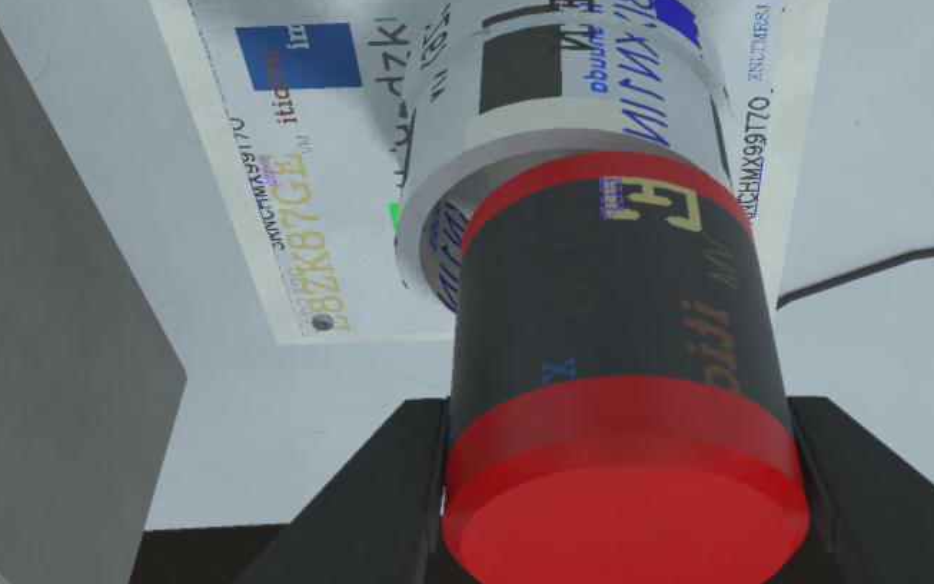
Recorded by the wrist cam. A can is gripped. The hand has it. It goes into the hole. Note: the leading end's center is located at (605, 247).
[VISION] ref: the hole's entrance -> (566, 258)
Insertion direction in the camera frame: [0.01, -0.70, 0.71]
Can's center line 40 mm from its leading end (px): (623, 520)
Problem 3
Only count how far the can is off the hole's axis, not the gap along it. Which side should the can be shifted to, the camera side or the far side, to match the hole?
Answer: The far side, 3.6 mm.
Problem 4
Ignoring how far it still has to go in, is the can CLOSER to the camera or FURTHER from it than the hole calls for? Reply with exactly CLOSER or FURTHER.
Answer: CLOSER
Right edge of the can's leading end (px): (735, 241)
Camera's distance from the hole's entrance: 14.6 cm
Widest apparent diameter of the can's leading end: 260 px
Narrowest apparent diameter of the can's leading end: 173 px
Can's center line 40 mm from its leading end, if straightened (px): (622, 519)
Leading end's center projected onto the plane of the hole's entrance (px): (605, 239)
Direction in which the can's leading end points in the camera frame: [0.01, -0.71, 0.71]
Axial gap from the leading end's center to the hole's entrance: 1.5 mm
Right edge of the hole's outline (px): (715, 252)
